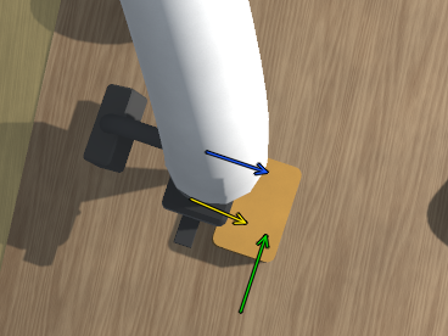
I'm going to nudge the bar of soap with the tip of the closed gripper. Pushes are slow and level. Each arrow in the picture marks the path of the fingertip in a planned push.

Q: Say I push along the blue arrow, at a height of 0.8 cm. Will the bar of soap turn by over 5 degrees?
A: Yes.

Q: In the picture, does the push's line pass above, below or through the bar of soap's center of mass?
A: Above it

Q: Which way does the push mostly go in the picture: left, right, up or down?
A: right
